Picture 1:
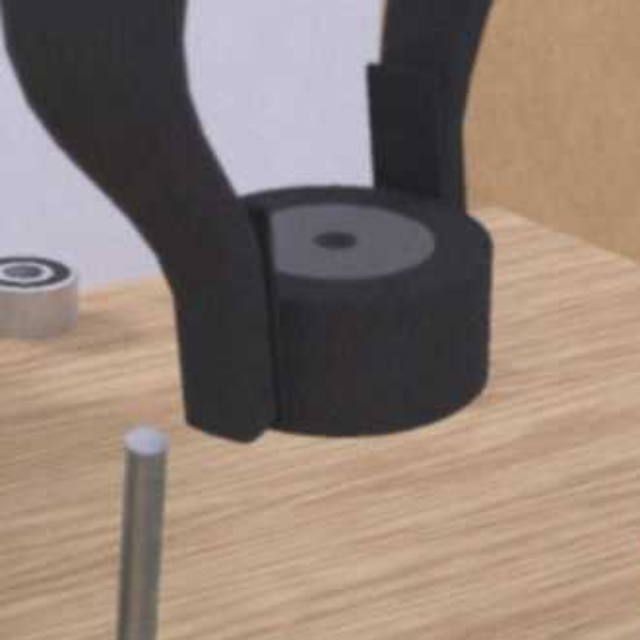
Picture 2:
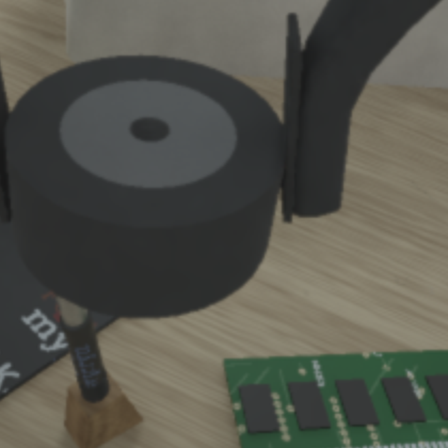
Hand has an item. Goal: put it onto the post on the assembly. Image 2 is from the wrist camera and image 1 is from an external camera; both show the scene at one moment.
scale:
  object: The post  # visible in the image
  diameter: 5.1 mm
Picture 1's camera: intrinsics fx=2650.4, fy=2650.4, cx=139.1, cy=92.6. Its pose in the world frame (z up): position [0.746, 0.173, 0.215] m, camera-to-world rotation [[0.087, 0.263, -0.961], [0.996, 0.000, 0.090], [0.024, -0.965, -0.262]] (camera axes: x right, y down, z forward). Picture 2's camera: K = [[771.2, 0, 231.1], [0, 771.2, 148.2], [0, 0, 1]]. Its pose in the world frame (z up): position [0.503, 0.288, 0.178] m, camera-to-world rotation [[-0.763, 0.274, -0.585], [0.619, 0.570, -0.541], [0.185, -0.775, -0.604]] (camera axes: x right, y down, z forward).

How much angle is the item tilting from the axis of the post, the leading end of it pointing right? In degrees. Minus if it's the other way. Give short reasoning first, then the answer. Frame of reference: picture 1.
Leading end at (333, 372)
10 mm back along its center line: (335, 296)
If it were straight, that would be at (340, 303)
The difference has a component of 5.7 px left
At about 8.42 px/mm, that's 5.7 / 8.42 = 0.7 mm
Its rear end leans asin(0.7 / 10) = 4° that way, so its leading end points right
Final answer: 4
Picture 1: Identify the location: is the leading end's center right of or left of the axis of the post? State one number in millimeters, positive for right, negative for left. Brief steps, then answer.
Leading end at (333, 372), post at (147, 440)
Gap along the axis ≈ 5.0 mm
Pushed straight on, it lands at (330, 406)
Its miss has a component of 180.3 px right
Scale that way ≈ 8.34 px/mm
Offset = 180.3 / 8.34 = 21.6 mm
Final answer: 21.6
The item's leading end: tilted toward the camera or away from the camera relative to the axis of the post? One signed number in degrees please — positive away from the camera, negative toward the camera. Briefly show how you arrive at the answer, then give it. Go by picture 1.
Leading end at (333, 372)
10 mm back along its center line: (335, 296)
If it were straight, that would be at (340, 303)
The difference has a component of 7.7 px away from the camera
At about 4.58 px/mm, that's 7.7 / 4.58 = 1.7 mm
Its rear end leans asin(1.7 / 10) = 10° that way, so its leading end points toward the camera
Final answer: -10
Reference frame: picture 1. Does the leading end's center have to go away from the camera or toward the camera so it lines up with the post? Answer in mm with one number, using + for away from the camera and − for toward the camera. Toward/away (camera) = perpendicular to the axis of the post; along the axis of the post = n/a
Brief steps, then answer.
Picture 1: leading end at (333, 372), post at (147, 440)
Picture 2: leading end at (144, 222), post at (35, 173)
Let g be the gap along the axis, d the offset away from picture 1's camera, and s the offset to the right in picture 1
s ≈ 21.6 mm
In picture 1 it looks 9.4 mm out along the axis: 0.81 g + 0.59 d - 0.02 s = 9.4
In picture 2 it looks 13.1 mm across the axis (right is positive): 0.99 d + 0.14 s = 13.1
Solving: g = 4.7 mm, d = 10.2 mm
Final answer: -10.2
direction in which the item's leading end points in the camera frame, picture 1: [0.01, 0.95, 0.32]
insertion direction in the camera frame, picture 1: [-0.04, 0.88, 0.48]
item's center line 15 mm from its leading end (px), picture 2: (148, 142)
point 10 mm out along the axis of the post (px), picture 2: (23, 130)
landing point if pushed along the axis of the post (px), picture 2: (146, 242)
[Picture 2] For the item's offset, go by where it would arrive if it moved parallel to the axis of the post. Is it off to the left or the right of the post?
right
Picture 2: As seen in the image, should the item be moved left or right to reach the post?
Left
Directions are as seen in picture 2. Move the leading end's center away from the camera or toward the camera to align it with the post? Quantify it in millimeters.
away, 18.8 mm
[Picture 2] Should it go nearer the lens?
No
